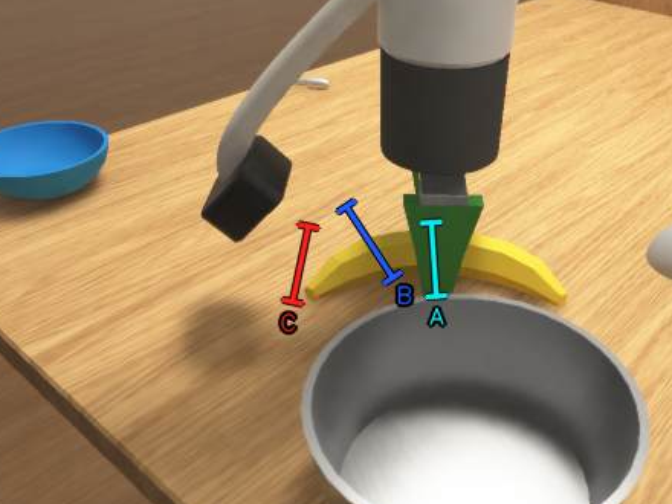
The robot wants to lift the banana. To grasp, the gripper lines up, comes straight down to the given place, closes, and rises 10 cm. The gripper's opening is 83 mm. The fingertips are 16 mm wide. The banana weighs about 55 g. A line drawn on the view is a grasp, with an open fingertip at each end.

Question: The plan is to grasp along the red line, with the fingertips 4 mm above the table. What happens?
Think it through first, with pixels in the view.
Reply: Open fingertips: [308, 226] and [292, 301]
Way in: clear.
The fingers overlap it by 5 mm from their tips.
They only catch its edge, so the first finger pushes it aside.
Answer: A finger catches its edge, and pushes it aside.
